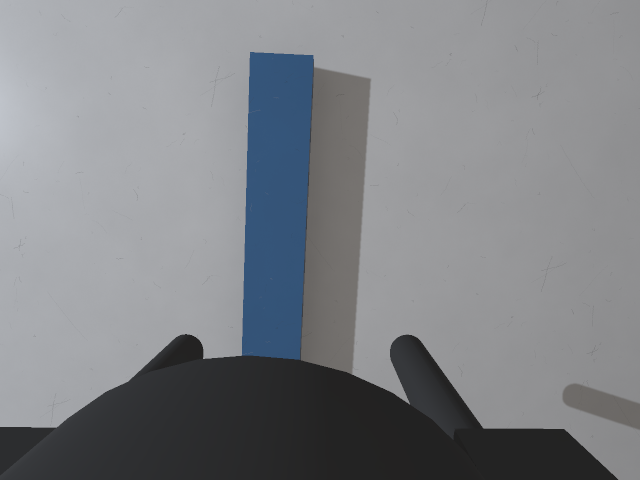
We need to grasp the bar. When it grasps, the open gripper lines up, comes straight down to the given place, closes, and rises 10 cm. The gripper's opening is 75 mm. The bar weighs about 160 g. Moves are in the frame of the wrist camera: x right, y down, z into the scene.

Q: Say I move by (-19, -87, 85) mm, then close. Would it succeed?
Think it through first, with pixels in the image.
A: Open fingertips: (217, 175) and (333, 175)
Their height above the table: 12 mm
Way in: clear.
The fingers overlap it by 7 mm from their tips.
Width at the pads: 37 mm
Once gripped, the pads press on it head-on.
Weight: about 160 g
Center of mass: (276, 259), 56 mm horizontally from the middle of where it's gripped
The pads can hold that.
Answer: Yes

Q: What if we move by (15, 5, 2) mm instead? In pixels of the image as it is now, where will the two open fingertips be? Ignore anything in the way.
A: (241, 362) and (424, 363)

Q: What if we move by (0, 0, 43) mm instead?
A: (231, 325) and (373, 325)

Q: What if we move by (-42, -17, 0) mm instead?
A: (100, 310) and (286, 310)

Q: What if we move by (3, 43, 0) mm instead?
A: (210, 459) and (397, 460)

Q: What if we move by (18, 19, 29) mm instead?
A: (260, 371) and (414, 371)

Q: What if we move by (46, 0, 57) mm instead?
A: (318, 319) and (451, 320)

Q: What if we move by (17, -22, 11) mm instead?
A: (250, 292) and (423, 292)

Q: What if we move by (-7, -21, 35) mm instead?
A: (213, 289) and (362, 289)
